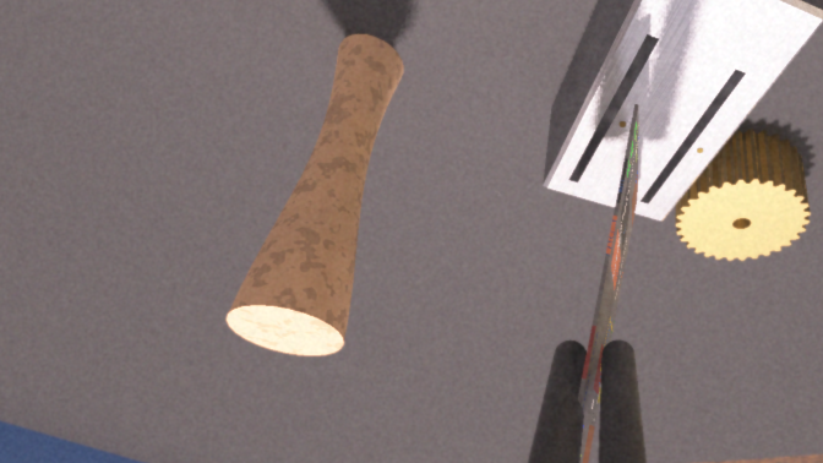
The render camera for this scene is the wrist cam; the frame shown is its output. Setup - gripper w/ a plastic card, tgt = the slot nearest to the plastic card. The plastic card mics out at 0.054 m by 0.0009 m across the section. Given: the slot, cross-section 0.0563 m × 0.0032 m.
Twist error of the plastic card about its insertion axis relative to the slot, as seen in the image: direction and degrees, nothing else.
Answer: counterclockwise 23°
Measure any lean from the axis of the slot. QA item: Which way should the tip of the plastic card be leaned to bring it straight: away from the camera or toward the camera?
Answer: The tip should be leaned 18° away from the camera.
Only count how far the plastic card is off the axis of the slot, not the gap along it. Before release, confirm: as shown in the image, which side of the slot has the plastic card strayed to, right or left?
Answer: Right
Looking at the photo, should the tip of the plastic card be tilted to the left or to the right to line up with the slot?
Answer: To the left.
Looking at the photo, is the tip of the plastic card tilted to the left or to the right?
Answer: To the right.
